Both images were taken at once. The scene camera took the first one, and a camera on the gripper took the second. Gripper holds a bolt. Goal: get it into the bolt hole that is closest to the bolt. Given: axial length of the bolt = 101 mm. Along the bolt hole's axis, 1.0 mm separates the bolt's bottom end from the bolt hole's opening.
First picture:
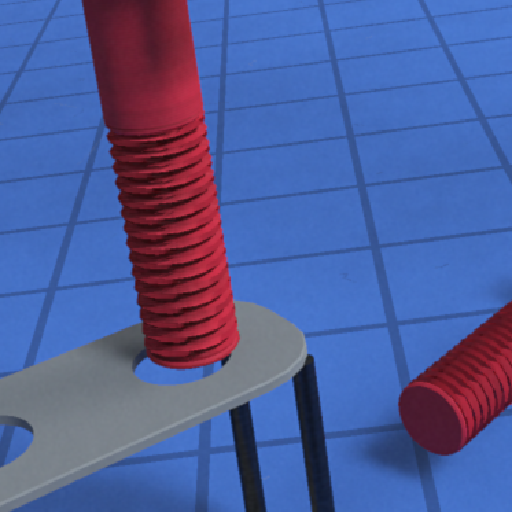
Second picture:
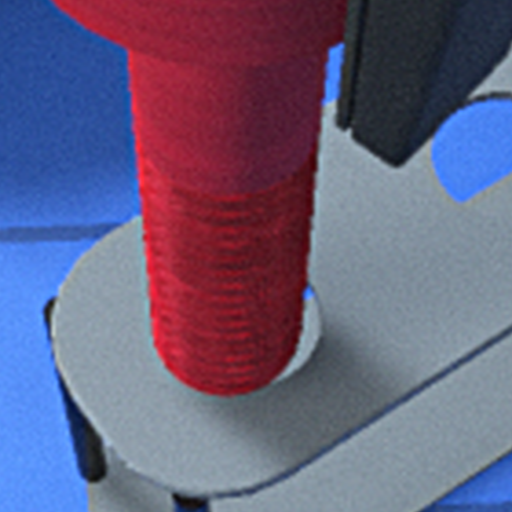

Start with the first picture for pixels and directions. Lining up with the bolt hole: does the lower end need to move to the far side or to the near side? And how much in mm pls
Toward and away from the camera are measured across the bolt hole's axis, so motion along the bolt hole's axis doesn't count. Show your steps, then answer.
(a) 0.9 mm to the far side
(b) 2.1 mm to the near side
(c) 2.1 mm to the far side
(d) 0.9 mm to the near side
The first picture: lower end at (193, 346), bolt hole at (181, 358)
The second picture: lower end at (226, 330), bolt hole at (244, 316)
Let g be the gap along the axis, d the offset away from the first picture's camera, and s the offset to the right in the first picture
s ≈ 2.7 mm
In the first picture it looks 1.9 mm out along the axis: 0.88 g + 0.48 d = 1.9
In the second picture it looks -1.9 mm out along the axis: 0.45 g - 0.88 d - 0.18 s = -1.9
Solving: g = 1.0 mm, d = 2.1 mm
Answer: b

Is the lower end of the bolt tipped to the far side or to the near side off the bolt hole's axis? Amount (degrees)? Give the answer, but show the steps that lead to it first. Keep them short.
Lower end at (193, 346)
50 mm back along its center line: (154, 118)
If it were straight, that would be at (154, 118)
The difference has a component of 0.0 px to the far side
At about 1.62 px/mm, that's 0.0 / 1.62 = 0.0 mm
Its rear end leans asin(0.0 / 50) = 0° that way
Answer: 0 degrees
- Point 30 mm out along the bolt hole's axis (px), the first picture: (158, 224)
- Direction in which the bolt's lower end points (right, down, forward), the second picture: [0.00, 0.36, 0.93]
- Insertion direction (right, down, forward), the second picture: [0.00, 0.36, 0.93]
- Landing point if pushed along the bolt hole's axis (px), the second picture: (226, 334)
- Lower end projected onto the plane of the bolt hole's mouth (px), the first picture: (194, 351)
